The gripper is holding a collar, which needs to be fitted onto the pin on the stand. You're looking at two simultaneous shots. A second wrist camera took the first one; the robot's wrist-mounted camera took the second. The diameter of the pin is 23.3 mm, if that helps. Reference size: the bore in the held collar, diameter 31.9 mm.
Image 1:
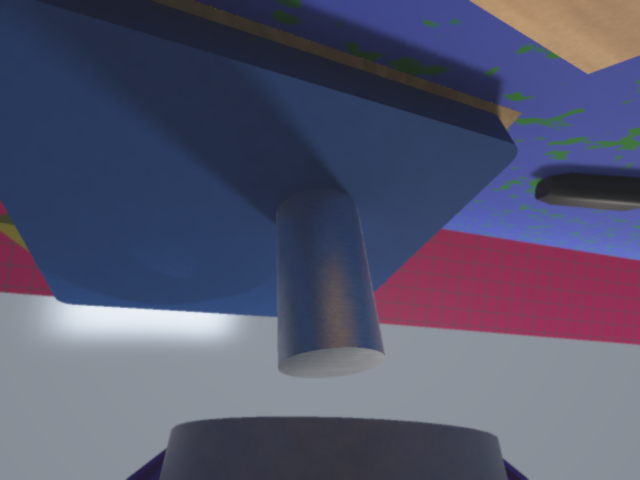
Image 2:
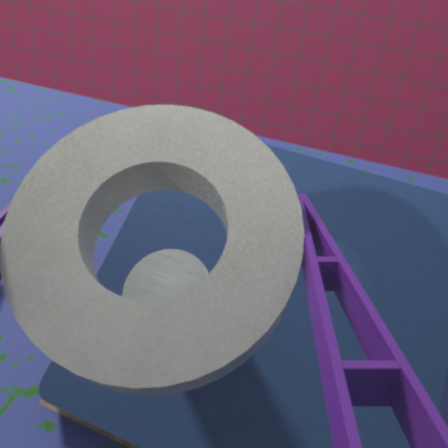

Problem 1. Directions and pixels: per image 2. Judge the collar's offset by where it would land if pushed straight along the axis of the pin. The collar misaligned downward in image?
No
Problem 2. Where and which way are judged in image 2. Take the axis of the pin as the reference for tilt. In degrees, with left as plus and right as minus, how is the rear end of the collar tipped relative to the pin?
-6°
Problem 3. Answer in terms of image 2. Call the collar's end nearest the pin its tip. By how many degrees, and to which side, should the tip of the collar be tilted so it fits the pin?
6° to the right
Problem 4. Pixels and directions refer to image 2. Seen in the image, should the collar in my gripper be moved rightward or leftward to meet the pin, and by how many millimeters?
Leftward, 1.3 mm
